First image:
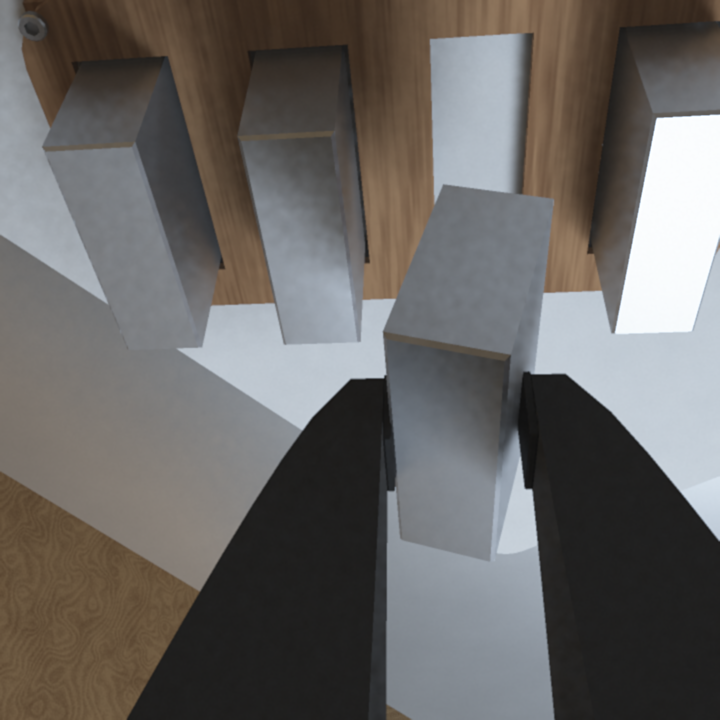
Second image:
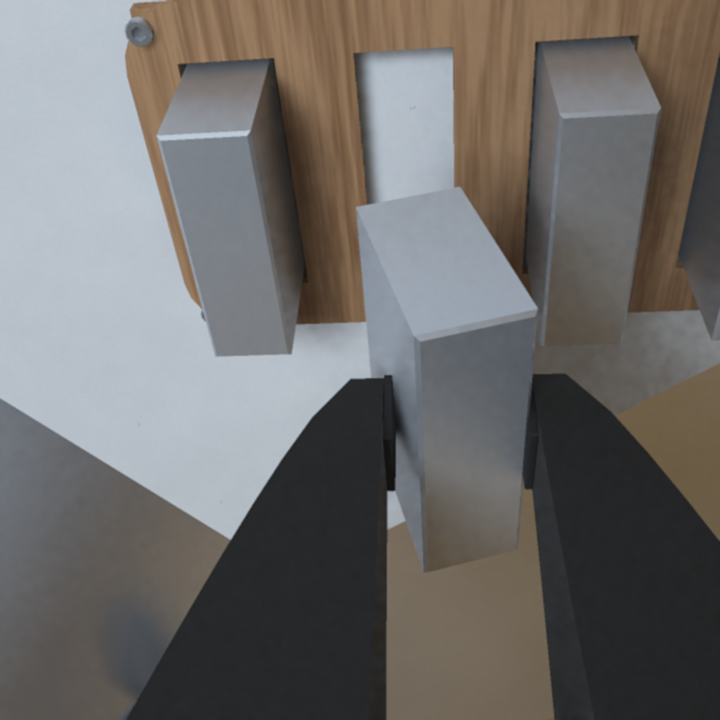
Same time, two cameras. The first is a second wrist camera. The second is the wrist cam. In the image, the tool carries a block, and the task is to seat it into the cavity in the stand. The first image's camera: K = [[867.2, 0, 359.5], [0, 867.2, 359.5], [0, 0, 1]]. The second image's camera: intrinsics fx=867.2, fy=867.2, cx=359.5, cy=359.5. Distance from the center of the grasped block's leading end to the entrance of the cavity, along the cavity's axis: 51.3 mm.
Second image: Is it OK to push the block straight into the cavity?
Not yet. Swing the block's rear end 16° to the left, pivoting on its leading end. Move the block 2 mm toward the viewer. Then push it straight in.
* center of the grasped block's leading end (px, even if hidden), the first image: (492, 312)
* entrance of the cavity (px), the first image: (479, 159)
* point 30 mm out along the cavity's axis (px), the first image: (487, 245)
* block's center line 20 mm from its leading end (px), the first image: (467, 391)
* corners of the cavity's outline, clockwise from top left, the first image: (430, 39), (534, 32), (518, 257), (436, 260)
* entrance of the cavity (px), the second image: (409, 175)
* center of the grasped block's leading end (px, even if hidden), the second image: (412, 324)
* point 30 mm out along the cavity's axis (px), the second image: (409, 251)
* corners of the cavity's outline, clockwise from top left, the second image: (353, 53), (453, 46), (455, 276), (373, 280)
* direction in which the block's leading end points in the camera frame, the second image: [-0.24, -0.65, 0.73]
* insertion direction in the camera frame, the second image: [0.04, -0.68, 0.73]
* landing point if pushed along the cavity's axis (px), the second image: (412, 182)
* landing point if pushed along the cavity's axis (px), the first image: (476, 153)
